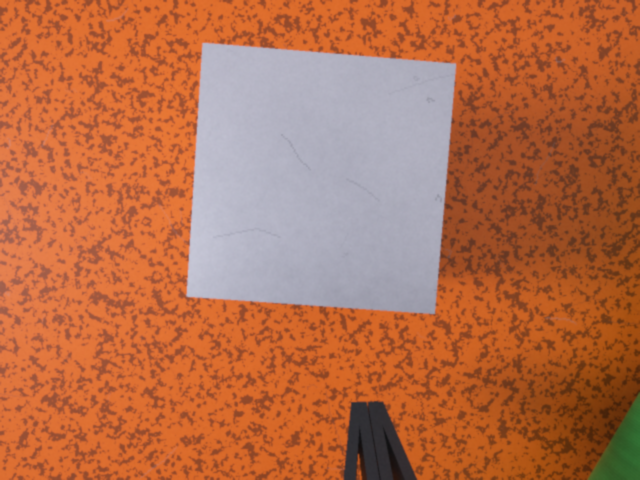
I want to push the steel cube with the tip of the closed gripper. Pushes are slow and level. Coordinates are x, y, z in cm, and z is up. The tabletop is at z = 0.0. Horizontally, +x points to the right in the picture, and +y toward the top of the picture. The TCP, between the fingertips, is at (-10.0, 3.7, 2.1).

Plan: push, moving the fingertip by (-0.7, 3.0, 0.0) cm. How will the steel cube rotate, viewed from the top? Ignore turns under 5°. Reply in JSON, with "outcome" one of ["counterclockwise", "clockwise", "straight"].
{"outcome": "straight"}

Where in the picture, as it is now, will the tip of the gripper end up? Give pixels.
(331, 261)

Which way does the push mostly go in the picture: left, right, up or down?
up

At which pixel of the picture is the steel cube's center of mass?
(318, 190)

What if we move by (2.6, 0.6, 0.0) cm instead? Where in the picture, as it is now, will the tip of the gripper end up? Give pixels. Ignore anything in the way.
(498, 382)

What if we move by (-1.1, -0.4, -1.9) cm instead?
(311, 394)
